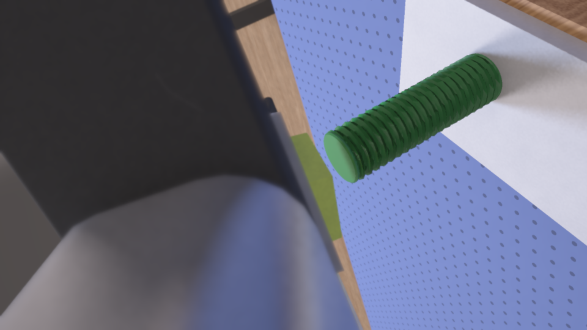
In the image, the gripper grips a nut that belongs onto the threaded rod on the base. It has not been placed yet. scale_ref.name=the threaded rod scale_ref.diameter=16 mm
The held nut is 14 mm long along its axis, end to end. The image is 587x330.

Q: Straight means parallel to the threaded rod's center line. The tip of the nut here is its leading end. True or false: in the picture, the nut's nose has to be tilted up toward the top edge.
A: True

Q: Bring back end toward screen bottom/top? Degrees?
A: Toward screen bottom, 13.8°

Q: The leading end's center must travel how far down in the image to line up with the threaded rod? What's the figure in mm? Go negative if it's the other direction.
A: -4.2

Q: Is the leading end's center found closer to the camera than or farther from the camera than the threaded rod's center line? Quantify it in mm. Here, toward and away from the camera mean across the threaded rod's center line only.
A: closer, 7.5 mm

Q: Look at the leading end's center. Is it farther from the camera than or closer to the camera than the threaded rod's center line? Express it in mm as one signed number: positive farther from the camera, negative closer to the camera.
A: -7.5
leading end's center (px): [317, 190]
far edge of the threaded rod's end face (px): [331, 163]
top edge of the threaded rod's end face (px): [325, 135]
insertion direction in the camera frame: [0.84, -0.47, 0.27]
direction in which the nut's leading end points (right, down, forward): [0.94, -0.25, 0.24]
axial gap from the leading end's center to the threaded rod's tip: 11.8 mm
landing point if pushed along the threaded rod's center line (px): [356, 167]
